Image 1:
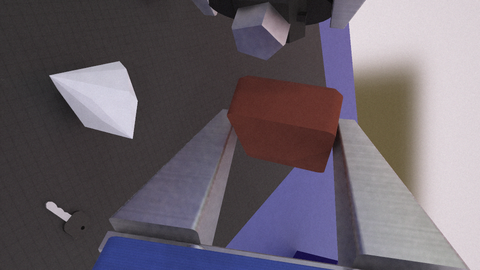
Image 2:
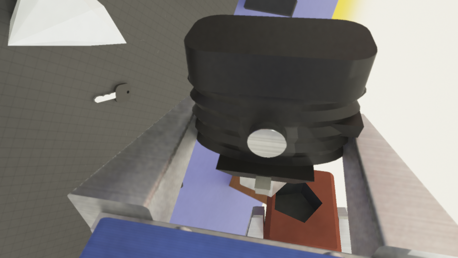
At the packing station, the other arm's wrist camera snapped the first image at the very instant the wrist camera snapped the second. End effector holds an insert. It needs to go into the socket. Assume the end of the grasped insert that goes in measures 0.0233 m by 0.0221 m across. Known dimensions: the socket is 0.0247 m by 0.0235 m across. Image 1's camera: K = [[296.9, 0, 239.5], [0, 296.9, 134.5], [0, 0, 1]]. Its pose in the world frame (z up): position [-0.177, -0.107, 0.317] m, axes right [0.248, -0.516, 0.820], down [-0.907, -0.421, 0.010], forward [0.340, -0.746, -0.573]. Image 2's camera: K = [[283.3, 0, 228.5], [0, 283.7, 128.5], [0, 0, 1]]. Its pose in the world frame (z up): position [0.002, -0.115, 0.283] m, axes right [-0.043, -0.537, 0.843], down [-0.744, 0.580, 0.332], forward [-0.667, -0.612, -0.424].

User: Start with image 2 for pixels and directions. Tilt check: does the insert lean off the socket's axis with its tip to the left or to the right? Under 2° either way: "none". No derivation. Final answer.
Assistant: none
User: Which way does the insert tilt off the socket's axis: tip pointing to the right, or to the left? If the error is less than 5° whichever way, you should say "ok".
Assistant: ok
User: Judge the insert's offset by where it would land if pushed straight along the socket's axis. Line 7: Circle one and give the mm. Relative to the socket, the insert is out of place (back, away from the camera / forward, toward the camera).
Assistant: Forward, toward the camera, 9 mm
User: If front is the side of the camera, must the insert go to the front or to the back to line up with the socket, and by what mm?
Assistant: To the back, 9 mm.
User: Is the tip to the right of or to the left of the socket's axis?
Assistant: Left
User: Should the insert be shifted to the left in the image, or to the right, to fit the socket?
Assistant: It should be shifted to the right.
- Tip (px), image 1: (256, 43)
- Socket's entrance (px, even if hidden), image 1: (283, 110)
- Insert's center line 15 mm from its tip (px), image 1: (264, 16)
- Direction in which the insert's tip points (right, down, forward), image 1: [-0.26, 0.90, -0.34]
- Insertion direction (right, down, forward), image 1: [-0.28, 0.91, -0.31]
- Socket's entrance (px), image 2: (296, 199)
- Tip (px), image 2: (264, 175)
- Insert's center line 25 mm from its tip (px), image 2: (268, 133)
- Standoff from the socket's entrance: 25 mm
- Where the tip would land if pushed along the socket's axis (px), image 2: (260, 205)
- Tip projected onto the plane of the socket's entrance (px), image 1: (239, 94)
